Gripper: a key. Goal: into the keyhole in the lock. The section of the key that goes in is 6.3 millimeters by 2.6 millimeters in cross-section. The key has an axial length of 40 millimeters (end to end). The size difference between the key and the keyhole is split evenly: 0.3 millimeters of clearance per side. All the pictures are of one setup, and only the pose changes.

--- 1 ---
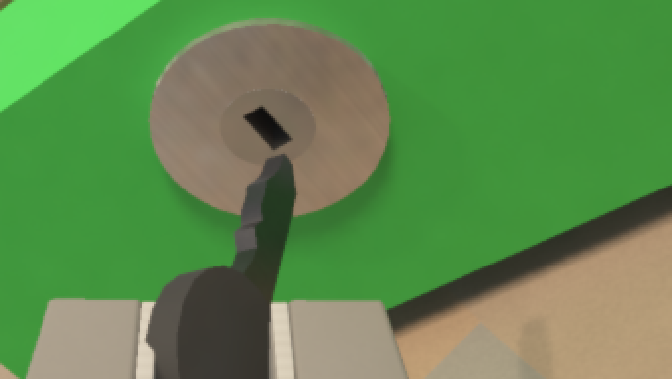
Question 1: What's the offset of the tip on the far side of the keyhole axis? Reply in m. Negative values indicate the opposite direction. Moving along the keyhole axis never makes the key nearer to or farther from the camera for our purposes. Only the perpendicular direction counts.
-0.001

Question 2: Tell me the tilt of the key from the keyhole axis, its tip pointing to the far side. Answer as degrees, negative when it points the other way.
-5

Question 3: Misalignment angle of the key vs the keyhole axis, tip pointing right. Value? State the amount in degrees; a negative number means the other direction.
11

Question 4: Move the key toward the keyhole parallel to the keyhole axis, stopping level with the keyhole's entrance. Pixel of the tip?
(278, 121)

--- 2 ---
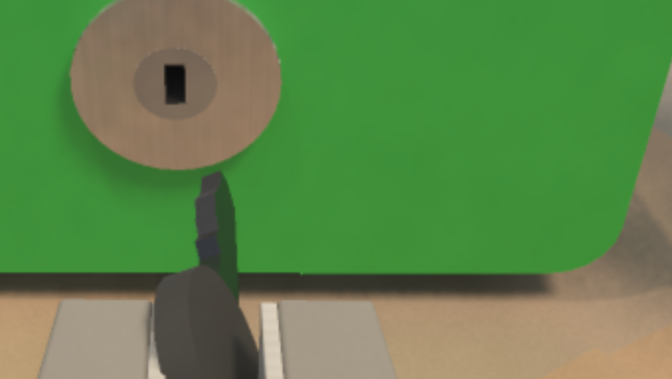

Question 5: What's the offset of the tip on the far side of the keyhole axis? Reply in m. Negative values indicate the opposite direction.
0.000

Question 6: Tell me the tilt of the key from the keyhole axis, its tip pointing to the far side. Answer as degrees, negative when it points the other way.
0

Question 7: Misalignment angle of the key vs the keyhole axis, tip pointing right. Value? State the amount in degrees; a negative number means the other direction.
0

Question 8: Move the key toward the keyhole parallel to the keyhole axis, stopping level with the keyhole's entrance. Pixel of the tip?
(213, 84)

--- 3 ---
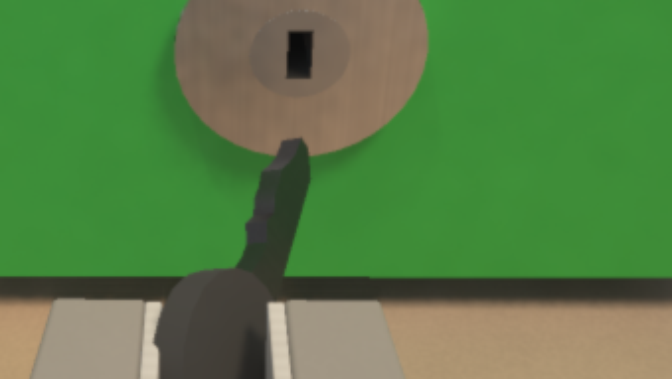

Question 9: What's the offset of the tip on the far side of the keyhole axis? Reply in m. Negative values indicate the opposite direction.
0.006

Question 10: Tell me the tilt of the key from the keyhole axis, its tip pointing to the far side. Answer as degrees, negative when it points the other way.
-11

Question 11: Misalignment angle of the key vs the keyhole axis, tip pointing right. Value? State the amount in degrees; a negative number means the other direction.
19

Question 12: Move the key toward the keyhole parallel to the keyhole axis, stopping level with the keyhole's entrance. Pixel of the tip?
(288, 100)
